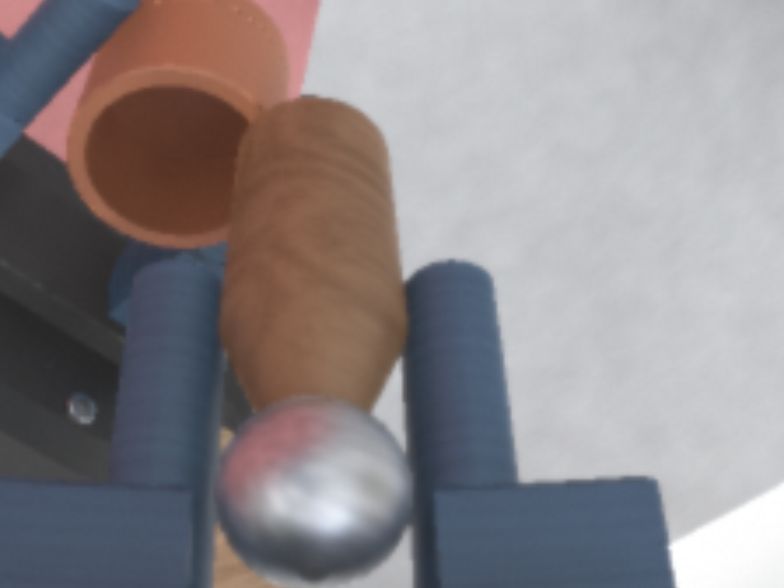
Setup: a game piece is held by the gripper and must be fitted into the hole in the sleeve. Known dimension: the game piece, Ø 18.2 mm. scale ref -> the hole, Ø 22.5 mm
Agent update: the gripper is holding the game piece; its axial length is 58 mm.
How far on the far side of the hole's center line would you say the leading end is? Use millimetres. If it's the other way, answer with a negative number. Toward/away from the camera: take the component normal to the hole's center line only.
-4
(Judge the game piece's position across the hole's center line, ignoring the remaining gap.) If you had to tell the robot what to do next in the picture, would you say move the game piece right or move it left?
I'd say move it left.
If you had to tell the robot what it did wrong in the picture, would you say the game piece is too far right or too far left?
I'd say it's too far right.
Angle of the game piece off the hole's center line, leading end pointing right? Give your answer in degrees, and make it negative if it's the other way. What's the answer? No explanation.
0
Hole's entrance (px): (174, 164)
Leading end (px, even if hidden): (313, 160)
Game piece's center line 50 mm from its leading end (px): (313, 495)
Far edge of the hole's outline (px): (171, 235)
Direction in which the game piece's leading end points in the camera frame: [-0.01, -0.51, 0.86]
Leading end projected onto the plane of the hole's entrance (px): (313, 154)
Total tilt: 2 degrees
